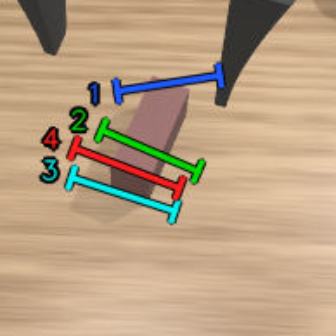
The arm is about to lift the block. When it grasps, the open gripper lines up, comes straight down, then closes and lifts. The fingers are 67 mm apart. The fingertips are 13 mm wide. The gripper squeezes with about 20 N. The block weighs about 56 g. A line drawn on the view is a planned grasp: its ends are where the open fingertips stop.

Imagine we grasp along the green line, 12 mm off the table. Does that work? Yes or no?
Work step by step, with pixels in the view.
Open fingertips: [101, 130] and [197, 171]
Way in: clear.
The fingers overlap it by 25 mm from their tips.
Width at the pads: 25 mm
Once gripped, the pads press on it head-on.
Weight: about 56 g
Center of mass: [150, 140], 4 mm horizontally from the middle of where it's gripped
The pads can hold that.
Answer: Yes
